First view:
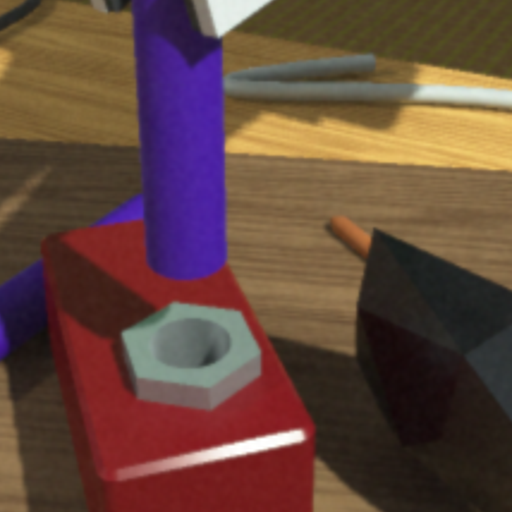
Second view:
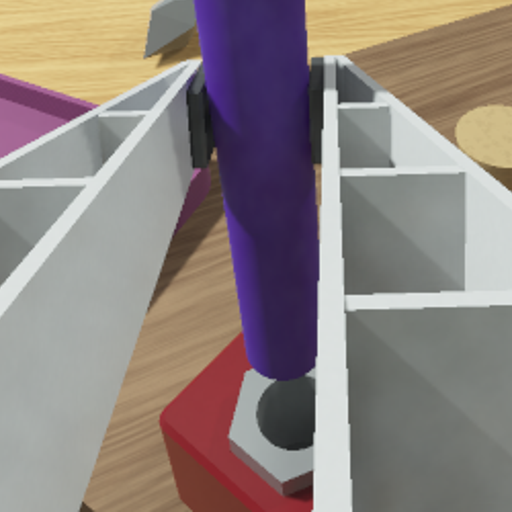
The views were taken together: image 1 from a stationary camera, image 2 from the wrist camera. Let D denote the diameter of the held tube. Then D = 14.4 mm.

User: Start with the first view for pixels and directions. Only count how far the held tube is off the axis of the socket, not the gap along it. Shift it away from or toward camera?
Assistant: Away
